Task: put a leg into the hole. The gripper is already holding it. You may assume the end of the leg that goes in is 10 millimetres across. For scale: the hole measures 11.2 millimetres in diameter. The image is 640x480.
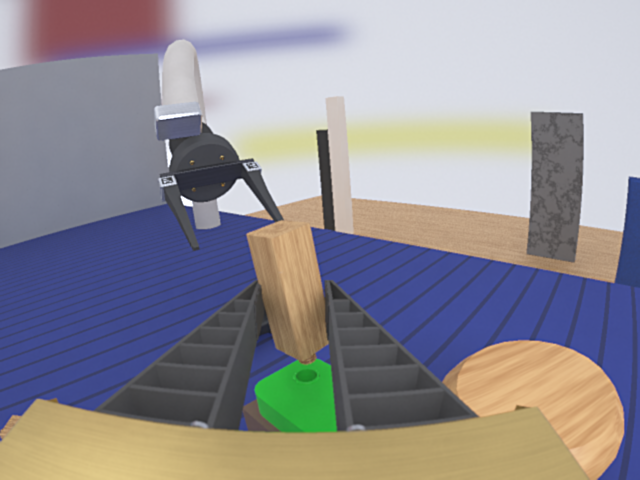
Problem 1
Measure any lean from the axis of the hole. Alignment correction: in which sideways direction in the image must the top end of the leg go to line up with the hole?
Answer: Right
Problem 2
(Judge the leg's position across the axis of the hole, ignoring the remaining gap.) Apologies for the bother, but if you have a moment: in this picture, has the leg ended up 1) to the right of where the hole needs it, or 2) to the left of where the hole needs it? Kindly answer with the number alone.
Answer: 1
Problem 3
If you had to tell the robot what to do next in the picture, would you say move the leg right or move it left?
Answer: I'd say move it left.
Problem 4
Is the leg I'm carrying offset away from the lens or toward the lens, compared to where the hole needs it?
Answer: It's offset away from the lens.
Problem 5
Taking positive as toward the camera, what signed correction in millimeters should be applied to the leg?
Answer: +6.4 mm
